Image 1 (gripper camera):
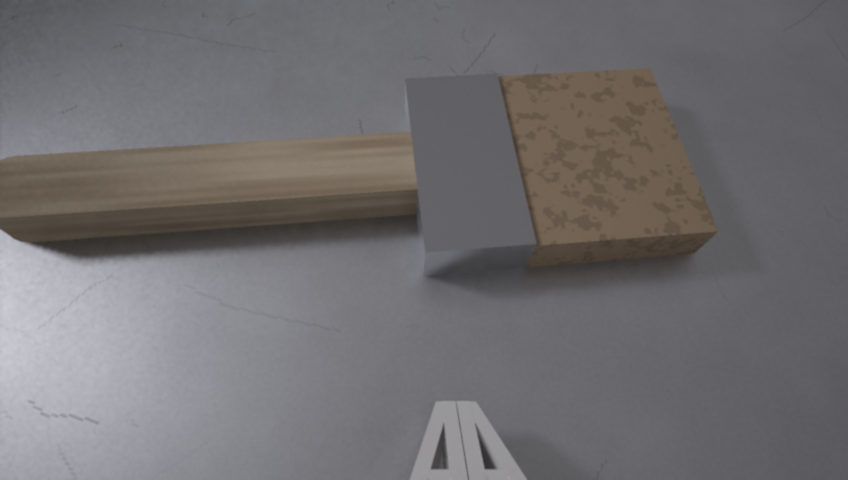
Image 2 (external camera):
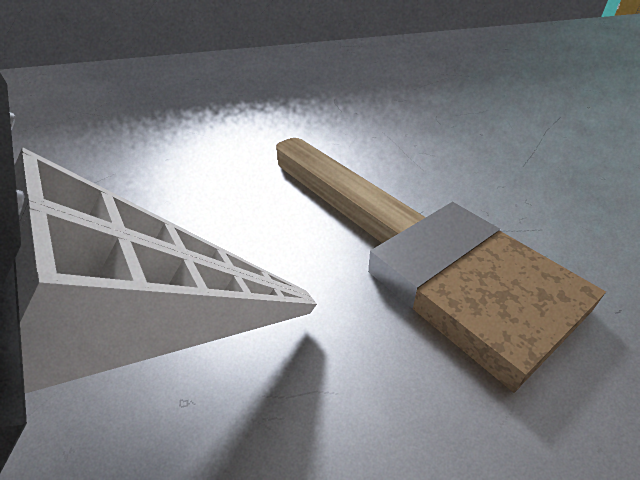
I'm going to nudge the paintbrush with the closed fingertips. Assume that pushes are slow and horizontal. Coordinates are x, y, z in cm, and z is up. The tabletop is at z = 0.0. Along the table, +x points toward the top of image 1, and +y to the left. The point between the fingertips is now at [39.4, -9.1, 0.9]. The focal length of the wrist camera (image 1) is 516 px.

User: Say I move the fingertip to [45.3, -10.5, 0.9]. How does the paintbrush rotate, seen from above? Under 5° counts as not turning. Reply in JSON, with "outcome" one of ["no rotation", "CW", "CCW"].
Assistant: {"outcome": "CCW"}

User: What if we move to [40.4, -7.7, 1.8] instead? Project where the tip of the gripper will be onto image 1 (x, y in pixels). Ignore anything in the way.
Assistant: [388, 348]

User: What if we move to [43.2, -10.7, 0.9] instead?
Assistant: [517, 248]

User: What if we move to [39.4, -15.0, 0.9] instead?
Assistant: [740, 412]

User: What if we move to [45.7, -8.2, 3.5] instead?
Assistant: [420, 87]
